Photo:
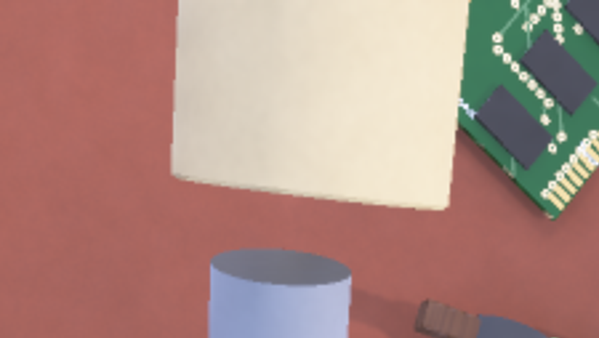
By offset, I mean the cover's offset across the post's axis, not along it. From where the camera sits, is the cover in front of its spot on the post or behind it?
in front
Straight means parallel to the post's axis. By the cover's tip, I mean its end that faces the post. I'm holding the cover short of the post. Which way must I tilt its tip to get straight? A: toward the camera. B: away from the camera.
B
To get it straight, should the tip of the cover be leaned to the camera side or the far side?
Lean it 10° to the far side.
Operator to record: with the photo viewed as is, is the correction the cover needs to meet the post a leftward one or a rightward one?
Leftward
